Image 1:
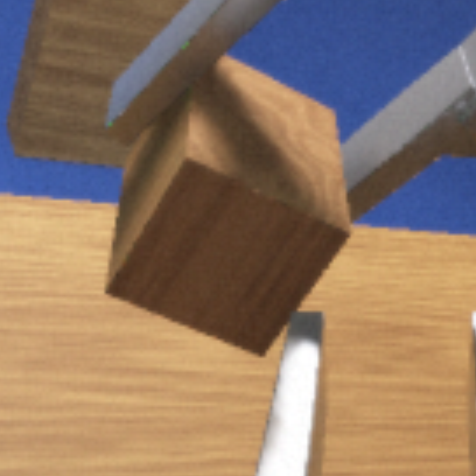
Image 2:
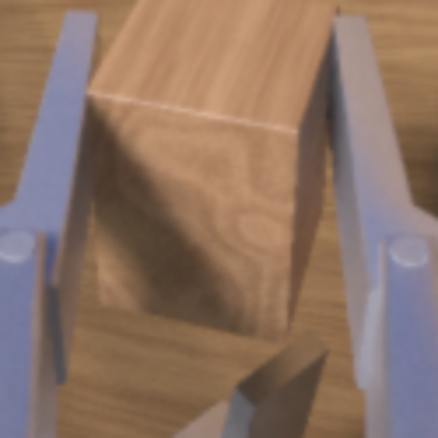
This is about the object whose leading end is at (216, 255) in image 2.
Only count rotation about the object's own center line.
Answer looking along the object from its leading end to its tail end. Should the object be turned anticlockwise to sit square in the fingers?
No
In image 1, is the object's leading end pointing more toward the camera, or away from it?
Toward
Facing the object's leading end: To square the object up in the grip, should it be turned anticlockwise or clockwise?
Clockwise
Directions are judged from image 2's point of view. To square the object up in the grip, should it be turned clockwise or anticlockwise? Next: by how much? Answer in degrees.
15° anticlockwise
